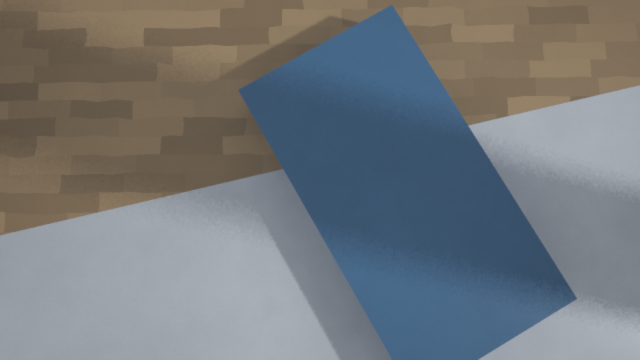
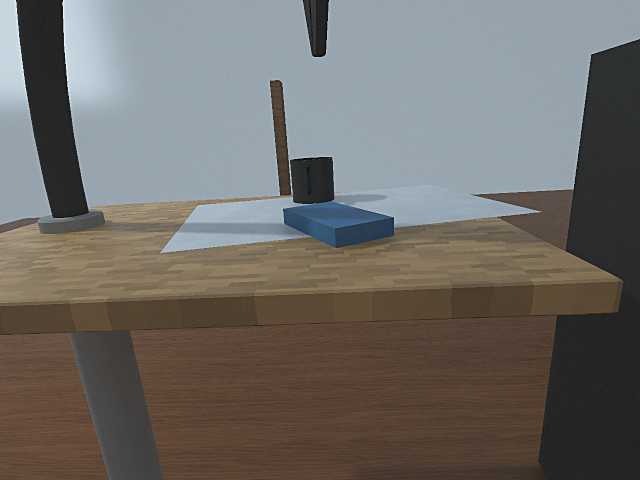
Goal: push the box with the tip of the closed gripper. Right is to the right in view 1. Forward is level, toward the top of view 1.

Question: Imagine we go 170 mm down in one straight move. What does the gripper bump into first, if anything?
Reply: Nothing
